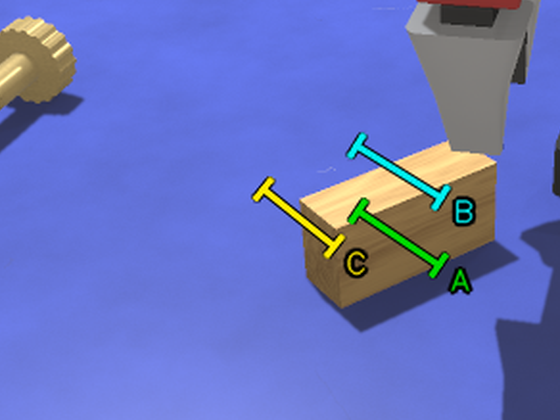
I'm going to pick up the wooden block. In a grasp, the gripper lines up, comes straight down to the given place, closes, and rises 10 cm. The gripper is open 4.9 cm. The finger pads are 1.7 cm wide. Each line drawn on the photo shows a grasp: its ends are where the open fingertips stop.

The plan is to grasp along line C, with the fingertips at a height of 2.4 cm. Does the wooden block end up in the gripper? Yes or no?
No
